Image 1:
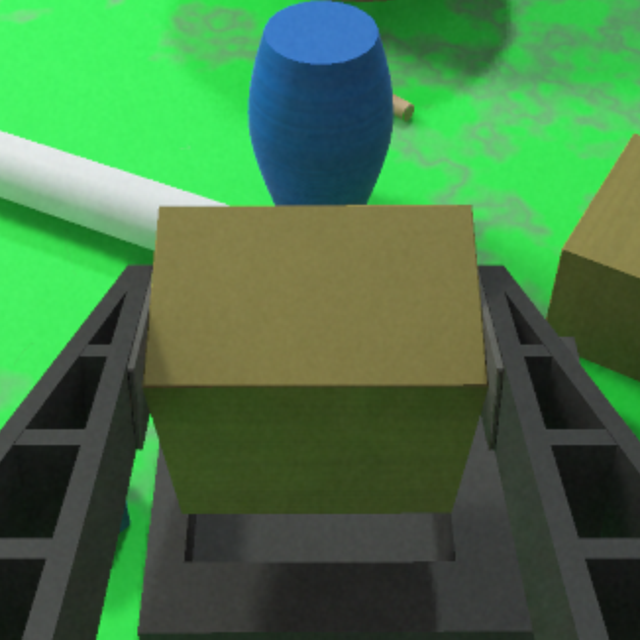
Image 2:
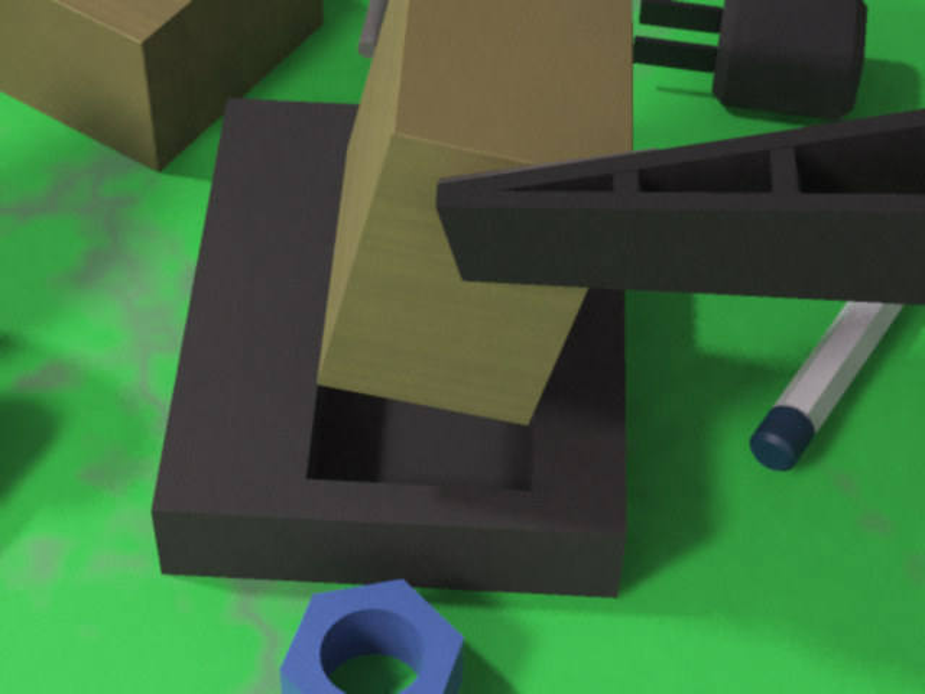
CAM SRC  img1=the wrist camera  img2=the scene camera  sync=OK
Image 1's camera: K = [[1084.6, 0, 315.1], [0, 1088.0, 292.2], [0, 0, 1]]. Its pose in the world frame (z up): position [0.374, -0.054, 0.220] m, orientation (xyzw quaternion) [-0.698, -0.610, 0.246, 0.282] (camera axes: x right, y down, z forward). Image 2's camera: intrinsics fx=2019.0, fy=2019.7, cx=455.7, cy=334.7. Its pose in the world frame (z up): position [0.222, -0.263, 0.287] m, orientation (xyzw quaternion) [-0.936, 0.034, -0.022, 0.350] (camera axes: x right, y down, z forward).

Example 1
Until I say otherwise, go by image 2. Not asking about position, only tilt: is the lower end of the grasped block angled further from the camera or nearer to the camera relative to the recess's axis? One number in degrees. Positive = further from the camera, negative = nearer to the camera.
1.0
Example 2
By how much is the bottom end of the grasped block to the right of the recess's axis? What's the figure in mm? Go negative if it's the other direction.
1
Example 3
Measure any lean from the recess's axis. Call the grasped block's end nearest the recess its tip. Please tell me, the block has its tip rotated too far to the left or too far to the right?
Too far to the left.
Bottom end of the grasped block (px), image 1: [316, 434]
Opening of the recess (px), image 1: [319, 485]
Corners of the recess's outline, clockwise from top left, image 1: [196, 417], [440, 416], [456, 561], [183, 562]
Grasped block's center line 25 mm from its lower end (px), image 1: [316, 379]
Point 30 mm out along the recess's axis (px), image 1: [319, 400]
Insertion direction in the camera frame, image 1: [0.00, 0.69, 0.72]
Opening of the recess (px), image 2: [429, 355]
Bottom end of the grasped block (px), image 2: [433, 281]
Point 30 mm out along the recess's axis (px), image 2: [430, 236]
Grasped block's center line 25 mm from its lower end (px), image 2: [469, 179]
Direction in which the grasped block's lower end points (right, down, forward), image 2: [-0.23, 0.63, 0.74]
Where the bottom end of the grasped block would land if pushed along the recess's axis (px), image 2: [432, 358]
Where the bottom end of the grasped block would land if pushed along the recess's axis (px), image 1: [316, 488]
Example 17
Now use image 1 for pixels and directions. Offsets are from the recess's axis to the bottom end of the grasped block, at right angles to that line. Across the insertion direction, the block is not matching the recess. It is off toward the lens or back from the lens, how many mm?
Toward the lens, 1 mm.
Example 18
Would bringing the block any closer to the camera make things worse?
Yes
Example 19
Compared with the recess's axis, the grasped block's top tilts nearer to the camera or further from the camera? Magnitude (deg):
12.6° nearer
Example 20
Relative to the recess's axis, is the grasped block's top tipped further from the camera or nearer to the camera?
Nearer
